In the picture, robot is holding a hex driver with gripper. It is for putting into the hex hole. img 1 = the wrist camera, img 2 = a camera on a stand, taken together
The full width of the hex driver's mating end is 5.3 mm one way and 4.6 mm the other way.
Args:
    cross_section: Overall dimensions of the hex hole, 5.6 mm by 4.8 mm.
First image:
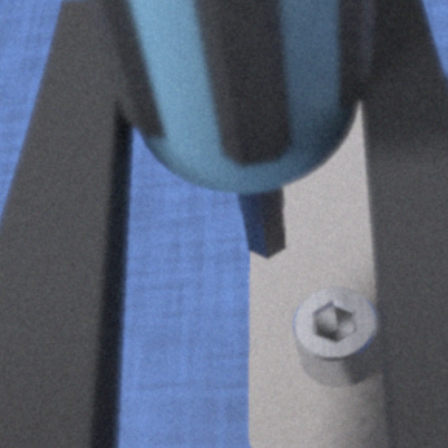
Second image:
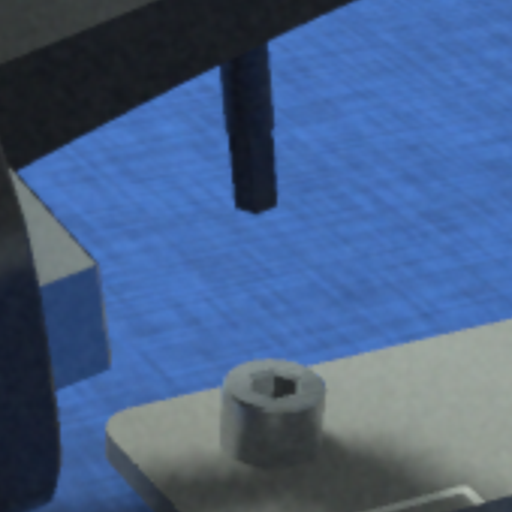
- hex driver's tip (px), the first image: (267, 240)
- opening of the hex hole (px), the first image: (334, 321)
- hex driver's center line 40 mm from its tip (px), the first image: (240, 53)
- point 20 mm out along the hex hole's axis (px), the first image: (318, 232)
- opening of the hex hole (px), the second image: (274, 383)
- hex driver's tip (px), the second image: (256, 202)
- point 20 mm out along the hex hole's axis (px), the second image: (285, 220)
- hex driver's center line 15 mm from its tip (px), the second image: (246, 86)
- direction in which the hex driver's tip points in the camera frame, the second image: [0.05, 0.81, 0.58]
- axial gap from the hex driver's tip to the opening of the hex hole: 19.1 mm
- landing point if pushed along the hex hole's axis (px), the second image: (247, 356)
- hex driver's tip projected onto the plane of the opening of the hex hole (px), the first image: (286, 324)
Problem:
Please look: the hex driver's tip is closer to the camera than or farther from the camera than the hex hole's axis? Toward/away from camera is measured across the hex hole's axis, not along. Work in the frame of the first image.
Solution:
farther
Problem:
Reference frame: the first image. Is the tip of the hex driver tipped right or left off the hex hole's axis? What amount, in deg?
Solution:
left, 3°
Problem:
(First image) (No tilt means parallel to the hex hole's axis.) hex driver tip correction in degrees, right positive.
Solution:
3
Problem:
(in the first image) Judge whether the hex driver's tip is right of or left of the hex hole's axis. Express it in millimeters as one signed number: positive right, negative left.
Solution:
-6.3
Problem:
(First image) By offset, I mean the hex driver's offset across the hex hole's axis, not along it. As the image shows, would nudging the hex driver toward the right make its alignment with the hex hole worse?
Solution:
No
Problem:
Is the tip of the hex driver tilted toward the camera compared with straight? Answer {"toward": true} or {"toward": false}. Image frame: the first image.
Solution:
{"toward": false}
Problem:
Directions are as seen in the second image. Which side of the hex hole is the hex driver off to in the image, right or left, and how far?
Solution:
Left, 3.2 mm
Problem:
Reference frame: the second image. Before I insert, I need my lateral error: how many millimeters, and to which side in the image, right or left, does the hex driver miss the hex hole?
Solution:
3.2 mm, left
